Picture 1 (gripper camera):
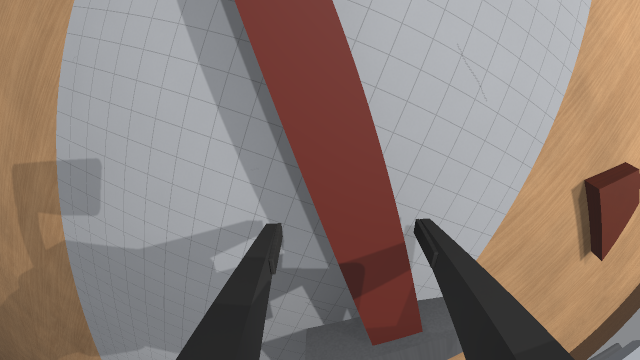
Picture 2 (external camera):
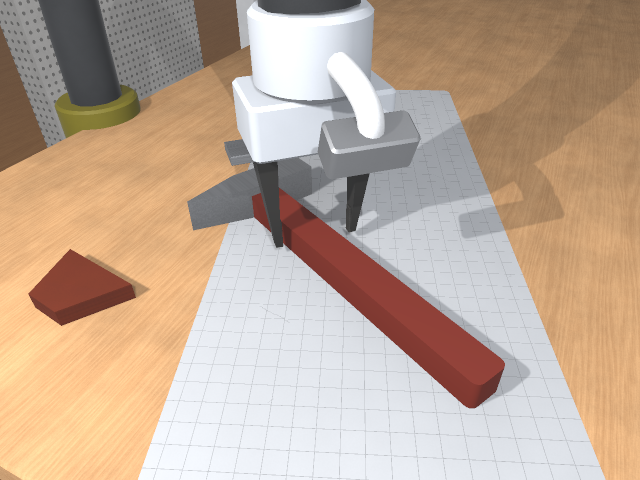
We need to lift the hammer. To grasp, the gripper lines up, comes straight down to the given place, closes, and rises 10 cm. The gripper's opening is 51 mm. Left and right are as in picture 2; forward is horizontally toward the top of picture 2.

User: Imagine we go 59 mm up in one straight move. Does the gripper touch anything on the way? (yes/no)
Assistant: no
